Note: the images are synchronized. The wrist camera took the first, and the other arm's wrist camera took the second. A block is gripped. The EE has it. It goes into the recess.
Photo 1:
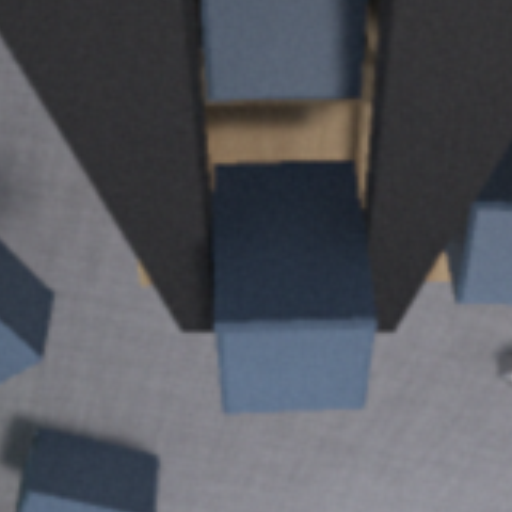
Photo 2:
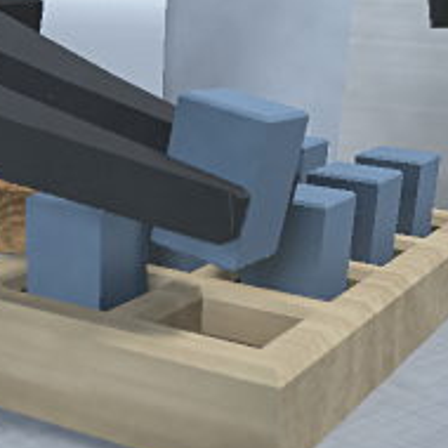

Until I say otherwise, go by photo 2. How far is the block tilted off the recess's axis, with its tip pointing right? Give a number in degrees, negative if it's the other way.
-9

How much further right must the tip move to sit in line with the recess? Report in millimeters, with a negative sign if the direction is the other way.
+2.7

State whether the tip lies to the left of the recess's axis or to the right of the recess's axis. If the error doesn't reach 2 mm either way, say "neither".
Left

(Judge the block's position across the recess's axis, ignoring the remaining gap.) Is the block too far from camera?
Yes

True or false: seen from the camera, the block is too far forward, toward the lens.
False

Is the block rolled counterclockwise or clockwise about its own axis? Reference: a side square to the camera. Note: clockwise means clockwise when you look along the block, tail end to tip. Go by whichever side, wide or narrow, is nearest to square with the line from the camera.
Clockwise

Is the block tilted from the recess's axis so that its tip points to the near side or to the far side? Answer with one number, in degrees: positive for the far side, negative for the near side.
+3

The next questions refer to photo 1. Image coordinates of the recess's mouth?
(281, 178)

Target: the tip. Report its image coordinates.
(283, 205)

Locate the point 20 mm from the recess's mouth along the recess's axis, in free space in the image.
(285, 286)

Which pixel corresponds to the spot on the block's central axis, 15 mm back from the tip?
(290, 310)

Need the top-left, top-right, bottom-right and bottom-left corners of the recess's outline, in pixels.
(196, 113), (367, 111), (358, 240), (205, 242)

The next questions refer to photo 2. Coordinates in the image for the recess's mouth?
(227, 313)

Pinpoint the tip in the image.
(213, 249)

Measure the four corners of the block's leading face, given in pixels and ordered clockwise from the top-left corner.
(155, 243), (197, 229), (269, 255), (231, 272)

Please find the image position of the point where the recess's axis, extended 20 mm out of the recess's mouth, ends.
(235, 186)

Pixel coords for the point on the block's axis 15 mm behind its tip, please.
(234, 154)

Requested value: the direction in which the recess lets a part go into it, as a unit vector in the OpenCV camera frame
[-0.05, 0.92, 0.38]

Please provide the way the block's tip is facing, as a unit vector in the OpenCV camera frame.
[-0.20, 0.89, 0.42]

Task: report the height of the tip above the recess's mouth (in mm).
9.7

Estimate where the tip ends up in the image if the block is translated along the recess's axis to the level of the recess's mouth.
(210, 309)

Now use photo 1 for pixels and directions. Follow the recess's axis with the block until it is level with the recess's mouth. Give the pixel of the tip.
(281, 157)
